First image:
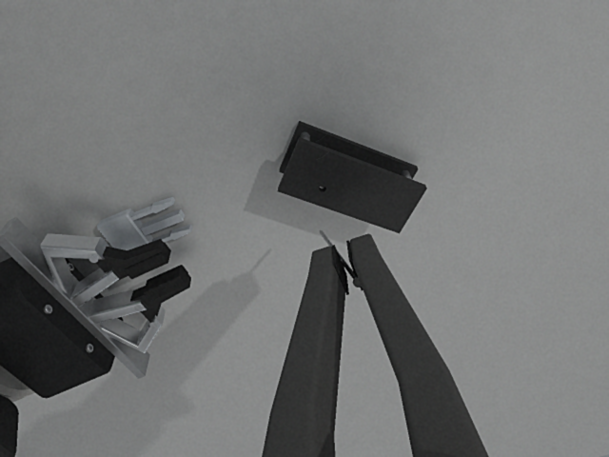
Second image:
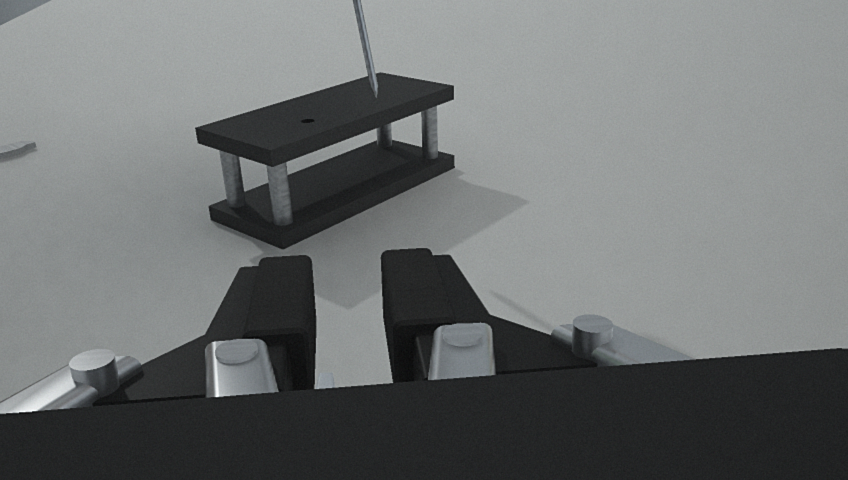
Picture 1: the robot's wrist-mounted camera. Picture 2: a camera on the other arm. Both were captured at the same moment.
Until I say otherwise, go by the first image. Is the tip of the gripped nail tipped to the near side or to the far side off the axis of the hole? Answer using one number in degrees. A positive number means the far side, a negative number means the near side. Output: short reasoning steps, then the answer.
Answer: Tip at (319, 230)
50 mm back along its center line: (347, 267)
If it were straight, that would be at (323, 292)
The difference has a component of 19.6 px to the near side
At about 1.76 px/mm, that's 19.6 / 1.76 = 11.1 mm
Its rear end leans asin(11.1 / 50) = 13° that way, so its tip points to the far side
Answer: 13
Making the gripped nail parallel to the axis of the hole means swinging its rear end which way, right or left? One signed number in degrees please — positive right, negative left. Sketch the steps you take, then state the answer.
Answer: Tip at (319, 230)
50 mm back along its center line: (347, 267)
If it were straight, that would be at (323, 292)
The difference has a component of 25.6 px right
At about 2.28 px/mm, that's 25.6 / 2.28 = 11.2 mm
Its rear end leans asin(11.2 / 50) = 13° that way, so its tip points left
Answer: -13
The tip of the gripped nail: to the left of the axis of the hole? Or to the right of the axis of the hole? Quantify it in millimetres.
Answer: 3.0 mm left
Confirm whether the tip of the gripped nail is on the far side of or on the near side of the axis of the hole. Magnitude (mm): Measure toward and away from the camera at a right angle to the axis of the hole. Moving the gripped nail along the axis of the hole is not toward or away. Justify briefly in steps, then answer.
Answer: The first image: tip at (319, 230), hole at (322, 188)
The second image: tip at (376, 97), hole at (307, 120)
Let g be the gap along the axis, d the offset away from the first image's camera, and s the offset to the right in the first image
s ≈ -3.0 mm
In the first image it looks 21.7 mm out along the axis: 0.48 g + 0.88 d + 0.01 s = 21.7
In the second image it looks 4.4 mm out along the axis: 0.96 g - 0.11 d + 0.27 s = 4.4
Solving: g = 7.8 mm, d = 20.5 mm
Answer: 20.5 mm to the far side
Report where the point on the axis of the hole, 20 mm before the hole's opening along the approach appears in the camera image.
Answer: (324, 208)
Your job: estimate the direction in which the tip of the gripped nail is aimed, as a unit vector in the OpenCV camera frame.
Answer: [-0.22, -0.33, 0.92]
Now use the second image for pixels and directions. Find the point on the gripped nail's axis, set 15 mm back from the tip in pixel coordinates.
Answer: (364, 37)
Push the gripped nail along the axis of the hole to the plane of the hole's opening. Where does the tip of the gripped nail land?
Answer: (378, 127)
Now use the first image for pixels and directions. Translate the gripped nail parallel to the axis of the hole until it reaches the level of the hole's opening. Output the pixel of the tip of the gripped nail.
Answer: (319, 222)
